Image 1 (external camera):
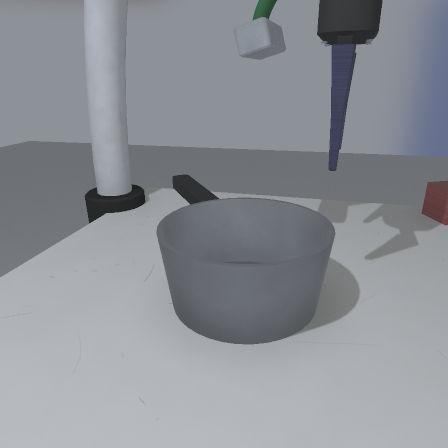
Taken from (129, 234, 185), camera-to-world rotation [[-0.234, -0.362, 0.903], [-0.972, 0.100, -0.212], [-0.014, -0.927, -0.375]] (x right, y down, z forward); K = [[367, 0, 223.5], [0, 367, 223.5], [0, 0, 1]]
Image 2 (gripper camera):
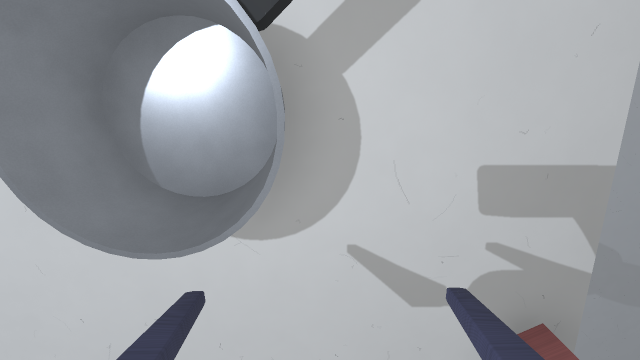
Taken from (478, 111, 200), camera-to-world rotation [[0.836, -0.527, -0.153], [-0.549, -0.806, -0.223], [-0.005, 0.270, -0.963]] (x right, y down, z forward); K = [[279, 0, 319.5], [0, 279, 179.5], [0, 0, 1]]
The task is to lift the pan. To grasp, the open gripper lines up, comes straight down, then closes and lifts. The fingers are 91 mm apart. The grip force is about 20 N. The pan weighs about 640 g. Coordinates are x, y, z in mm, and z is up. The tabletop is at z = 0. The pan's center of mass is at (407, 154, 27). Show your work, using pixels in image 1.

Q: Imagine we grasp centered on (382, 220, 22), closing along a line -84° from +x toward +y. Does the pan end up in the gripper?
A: Open fingertips: (111, 308) and (224, 286)
Their height above the table: 22 mm
Way in: clear.
The fingers overlap it by 48 mm from their tips.
Width at the pads: 9 mm
Once gripped, the pads press on it about 5° from head-on.
Weight: about 640 g
Center of mass: (240, 266), 69 mm horizontally from the middle of where it's gripped
The pads can hold that.
Answer: Yes.
